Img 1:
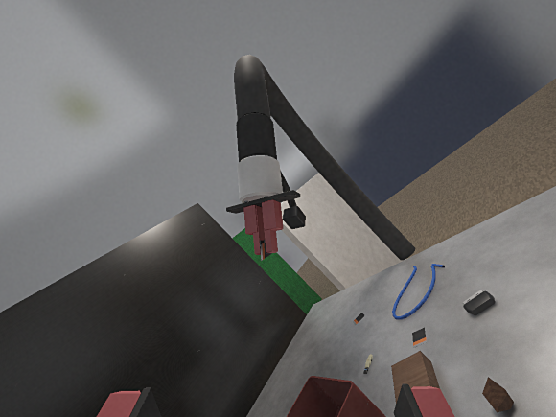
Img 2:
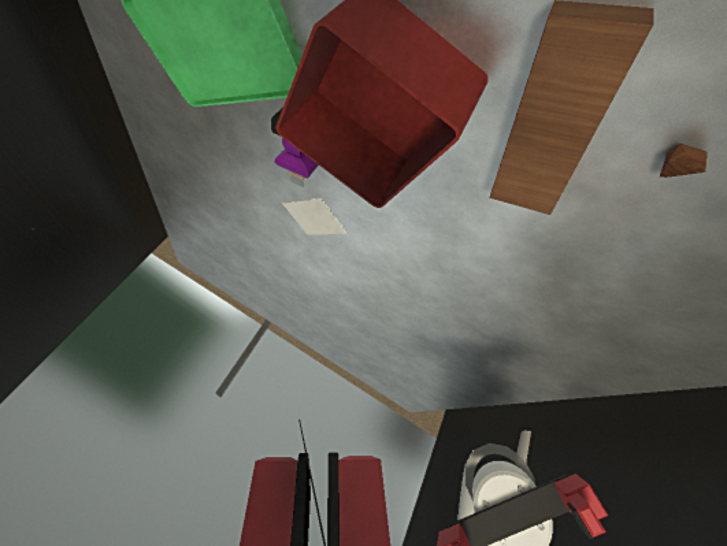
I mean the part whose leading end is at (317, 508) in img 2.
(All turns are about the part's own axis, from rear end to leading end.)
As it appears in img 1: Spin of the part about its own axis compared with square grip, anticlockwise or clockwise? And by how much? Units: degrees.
16.1° clockwise
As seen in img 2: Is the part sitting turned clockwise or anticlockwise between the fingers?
Anticlockwise
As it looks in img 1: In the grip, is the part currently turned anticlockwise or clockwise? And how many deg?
16.1° clockwise
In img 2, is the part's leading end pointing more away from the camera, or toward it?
Away
